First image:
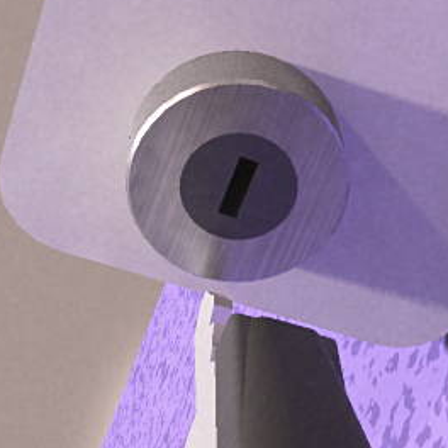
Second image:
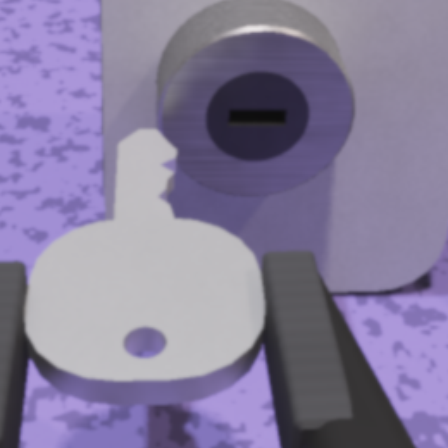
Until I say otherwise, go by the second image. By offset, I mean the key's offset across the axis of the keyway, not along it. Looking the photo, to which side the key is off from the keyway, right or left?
Left

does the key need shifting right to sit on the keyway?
yes
